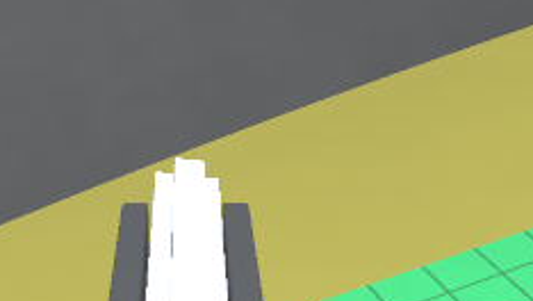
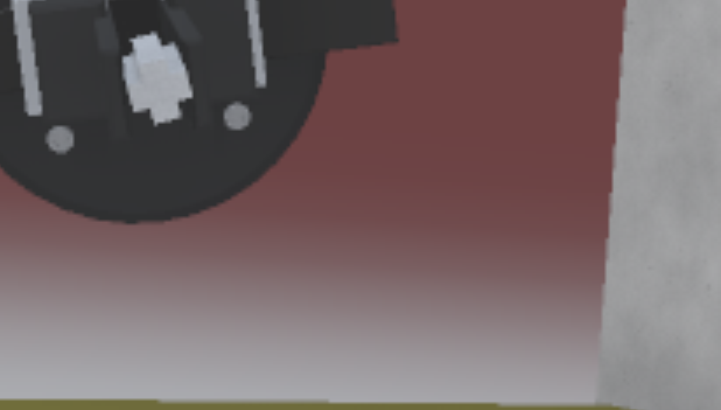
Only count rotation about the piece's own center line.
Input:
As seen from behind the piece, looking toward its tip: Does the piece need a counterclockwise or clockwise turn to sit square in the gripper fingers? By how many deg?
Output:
7.6 degrees counterclockwise
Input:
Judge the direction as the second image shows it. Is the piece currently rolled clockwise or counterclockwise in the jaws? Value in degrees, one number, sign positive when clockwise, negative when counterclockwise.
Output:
-7.6
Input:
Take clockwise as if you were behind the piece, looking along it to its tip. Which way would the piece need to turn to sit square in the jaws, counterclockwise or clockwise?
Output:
counterclockwise
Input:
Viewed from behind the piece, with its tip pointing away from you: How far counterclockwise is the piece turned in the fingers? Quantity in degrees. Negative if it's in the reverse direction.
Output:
-7.6
